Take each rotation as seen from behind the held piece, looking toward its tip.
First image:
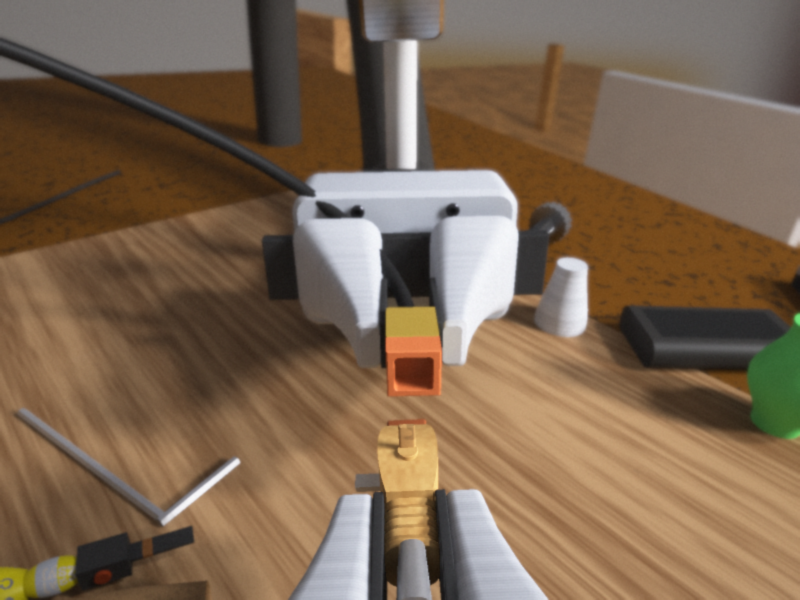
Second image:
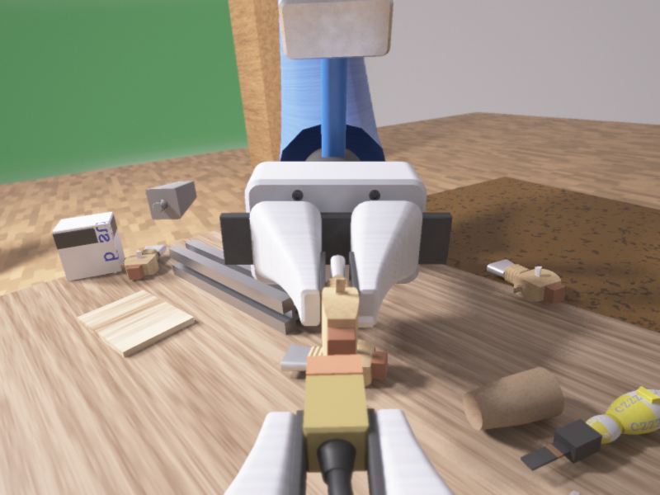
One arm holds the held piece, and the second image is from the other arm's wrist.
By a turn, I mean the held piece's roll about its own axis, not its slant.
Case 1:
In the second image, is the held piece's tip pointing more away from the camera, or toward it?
Toward

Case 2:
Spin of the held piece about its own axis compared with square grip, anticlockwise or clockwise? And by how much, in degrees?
0°
